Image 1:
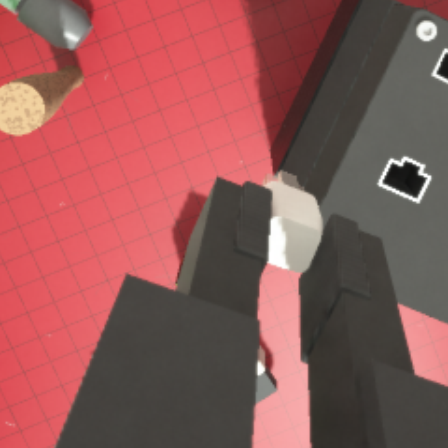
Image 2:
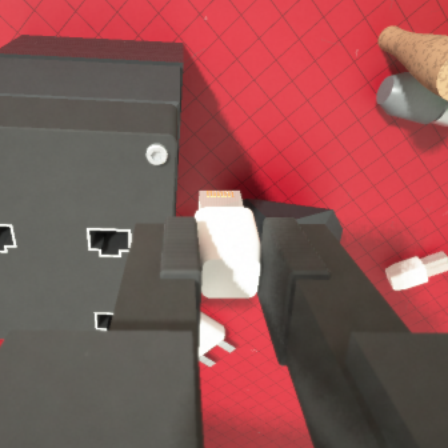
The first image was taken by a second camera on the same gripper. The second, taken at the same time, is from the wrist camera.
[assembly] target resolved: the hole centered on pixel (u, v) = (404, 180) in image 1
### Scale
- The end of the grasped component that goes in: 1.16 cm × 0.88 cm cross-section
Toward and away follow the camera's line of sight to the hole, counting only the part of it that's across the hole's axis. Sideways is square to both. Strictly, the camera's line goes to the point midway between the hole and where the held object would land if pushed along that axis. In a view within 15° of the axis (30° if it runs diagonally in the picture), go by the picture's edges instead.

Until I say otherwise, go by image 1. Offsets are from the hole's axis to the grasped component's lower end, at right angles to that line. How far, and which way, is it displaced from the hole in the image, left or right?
34.1 mm left
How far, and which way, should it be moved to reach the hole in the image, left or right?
34.1 mm right
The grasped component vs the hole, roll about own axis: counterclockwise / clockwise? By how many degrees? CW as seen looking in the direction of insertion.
counterclockwise, 3°
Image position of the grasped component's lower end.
[280, 189]
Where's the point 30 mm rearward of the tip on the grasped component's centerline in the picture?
[287, 233]
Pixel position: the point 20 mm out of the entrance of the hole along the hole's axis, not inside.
[424, 206]
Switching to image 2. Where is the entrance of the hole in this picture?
[109, 240]
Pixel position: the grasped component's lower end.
[218, 200]
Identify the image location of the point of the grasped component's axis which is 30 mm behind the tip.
[227, 263]
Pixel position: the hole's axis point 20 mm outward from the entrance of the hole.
[99, 280]
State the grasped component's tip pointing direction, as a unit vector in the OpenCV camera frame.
[0.01, -0.58, 0.81]
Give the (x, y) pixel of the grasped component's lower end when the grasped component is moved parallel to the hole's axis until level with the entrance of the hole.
[218, 197]
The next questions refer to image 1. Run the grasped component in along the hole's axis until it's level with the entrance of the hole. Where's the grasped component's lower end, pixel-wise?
[280, 187]
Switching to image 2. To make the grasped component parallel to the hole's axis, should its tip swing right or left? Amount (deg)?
0°
